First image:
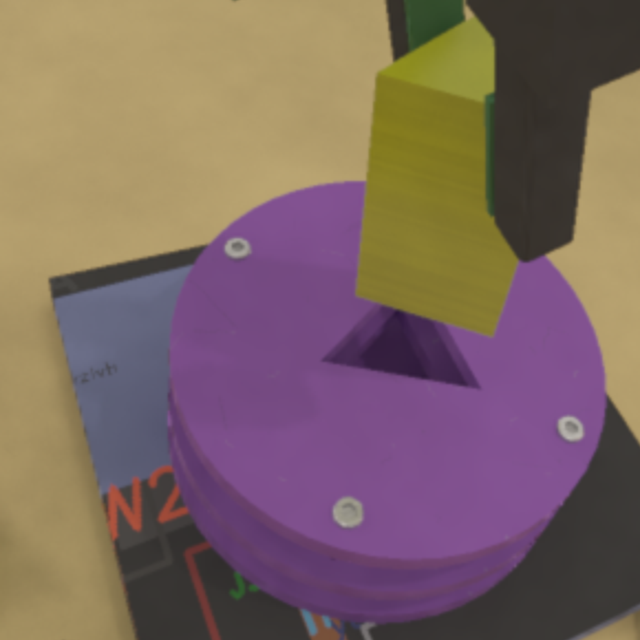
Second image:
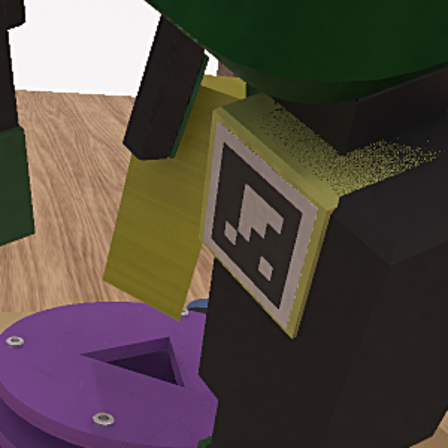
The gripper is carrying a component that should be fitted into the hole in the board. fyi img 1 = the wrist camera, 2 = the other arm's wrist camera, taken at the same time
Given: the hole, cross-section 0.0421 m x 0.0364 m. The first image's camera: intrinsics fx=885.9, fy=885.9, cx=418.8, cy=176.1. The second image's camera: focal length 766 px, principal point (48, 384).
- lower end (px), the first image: (434, 283)
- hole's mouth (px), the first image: (405, 336)
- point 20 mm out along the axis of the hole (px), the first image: (421, 290)
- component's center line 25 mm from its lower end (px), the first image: (447, 222)
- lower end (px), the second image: (155, 293)
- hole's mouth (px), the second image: (144, 358)
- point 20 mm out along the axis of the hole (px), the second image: (150, 308)
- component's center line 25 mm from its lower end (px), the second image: (173, 228)
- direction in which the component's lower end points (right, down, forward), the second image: [-0.17, 0.82, 0.55]
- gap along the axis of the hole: 2.5 cm
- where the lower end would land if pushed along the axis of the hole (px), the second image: (146, 356)
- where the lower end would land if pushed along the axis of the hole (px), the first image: (413, 342)
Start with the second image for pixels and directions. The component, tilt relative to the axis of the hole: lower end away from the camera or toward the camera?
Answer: away
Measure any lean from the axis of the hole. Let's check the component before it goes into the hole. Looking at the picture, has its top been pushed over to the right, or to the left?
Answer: Right
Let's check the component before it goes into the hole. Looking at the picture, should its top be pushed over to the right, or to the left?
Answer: Left
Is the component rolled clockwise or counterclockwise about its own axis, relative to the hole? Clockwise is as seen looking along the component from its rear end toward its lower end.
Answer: clockwise
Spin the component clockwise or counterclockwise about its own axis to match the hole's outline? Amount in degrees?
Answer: 11 deg counterclockwise
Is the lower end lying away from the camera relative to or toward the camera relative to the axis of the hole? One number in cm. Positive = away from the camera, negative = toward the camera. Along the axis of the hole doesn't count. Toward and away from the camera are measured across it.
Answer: 0.2
